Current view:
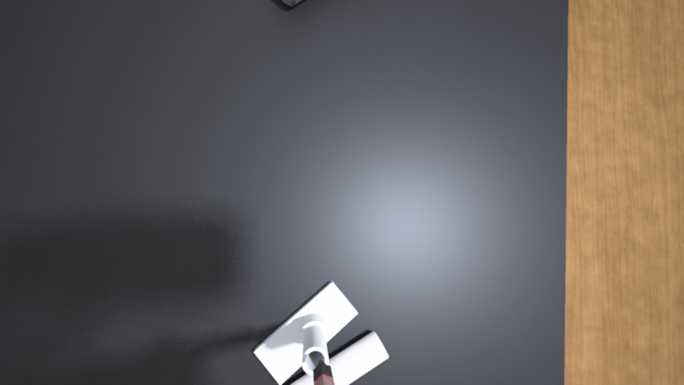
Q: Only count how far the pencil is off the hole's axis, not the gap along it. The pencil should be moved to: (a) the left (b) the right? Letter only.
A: a
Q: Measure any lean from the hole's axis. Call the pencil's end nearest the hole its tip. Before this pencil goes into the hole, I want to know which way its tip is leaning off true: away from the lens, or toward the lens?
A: Away from the lens
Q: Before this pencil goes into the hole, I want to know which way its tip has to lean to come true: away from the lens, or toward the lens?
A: Toward the lens
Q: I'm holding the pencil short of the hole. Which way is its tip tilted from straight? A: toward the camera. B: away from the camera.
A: B
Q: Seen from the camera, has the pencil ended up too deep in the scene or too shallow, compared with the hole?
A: Too shallow
